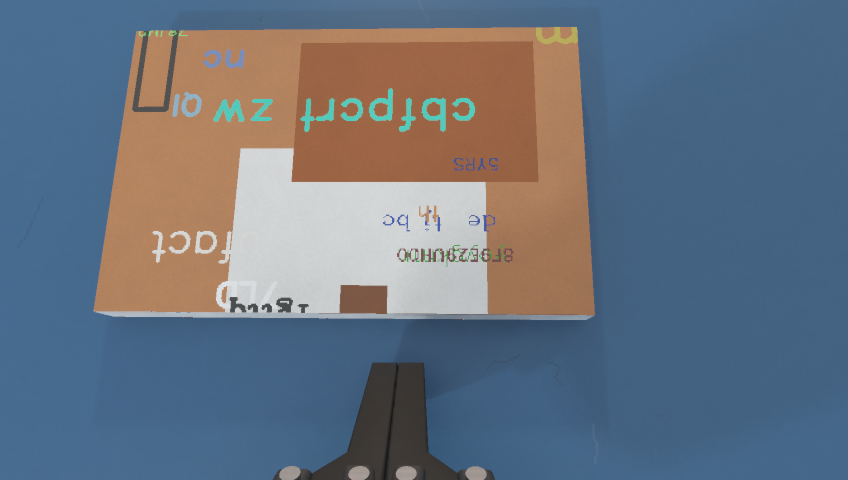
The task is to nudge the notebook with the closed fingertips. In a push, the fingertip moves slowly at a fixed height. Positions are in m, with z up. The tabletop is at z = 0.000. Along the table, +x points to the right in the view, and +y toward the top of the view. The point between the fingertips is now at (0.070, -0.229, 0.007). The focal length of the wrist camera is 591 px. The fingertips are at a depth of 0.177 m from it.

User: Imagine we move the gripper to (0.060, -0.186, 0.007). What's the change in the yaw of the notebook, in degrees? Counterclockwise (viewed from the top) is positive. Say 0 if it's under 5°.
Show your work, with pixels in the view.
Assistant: The push goes from (398, 385) to (369, 249).
In the view, it goes mostly up.
The center of mass is at (350, 169).
The push's line passes through the center of mass.
Pushing up, through the center of mass, slides it with almost no turn.
Answer: 0
